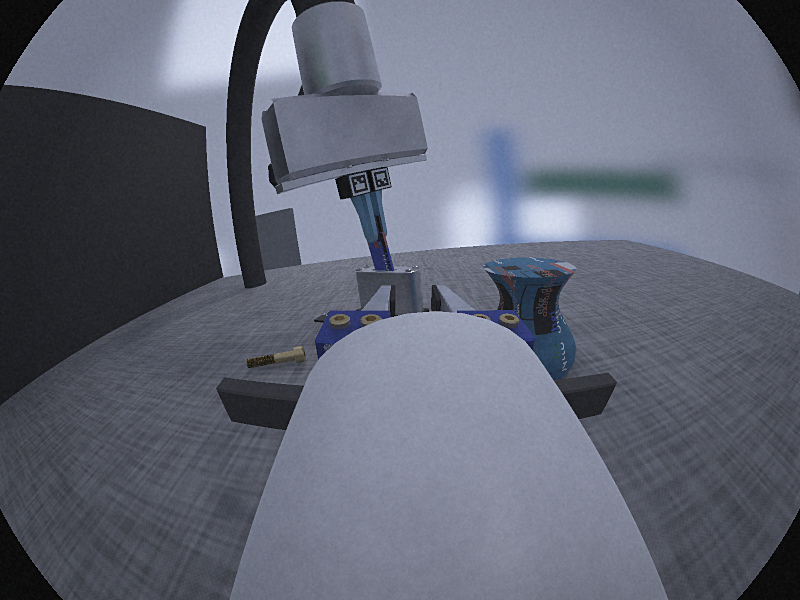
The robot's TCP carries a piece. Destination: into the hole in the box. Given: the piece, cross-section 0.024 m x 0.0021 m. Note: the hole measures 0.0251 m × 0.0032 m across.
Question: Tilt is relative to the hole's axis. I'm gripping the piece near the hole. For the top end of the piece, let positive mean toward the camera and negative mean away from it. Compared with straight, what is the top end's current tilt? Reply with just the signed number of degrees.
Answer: 4
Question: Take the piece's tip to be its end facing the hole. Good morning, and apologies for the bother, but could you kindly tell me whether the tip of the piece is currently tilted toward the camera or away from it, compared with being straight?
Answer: Away
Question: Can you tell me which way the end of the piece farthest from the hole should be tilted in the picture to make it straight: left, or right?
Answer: Right
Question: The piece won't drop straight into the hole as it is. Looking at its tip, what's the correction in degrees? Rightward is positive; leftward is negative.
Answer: -8°
